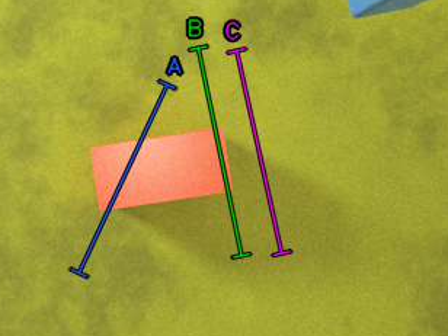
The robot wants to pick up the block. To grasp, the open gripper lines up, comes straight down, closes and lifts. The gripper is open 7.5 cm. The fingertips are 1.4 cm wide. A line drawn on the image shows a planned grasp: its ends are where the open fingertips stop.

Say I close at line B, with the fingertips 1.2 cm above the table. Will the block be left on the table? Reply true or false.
false
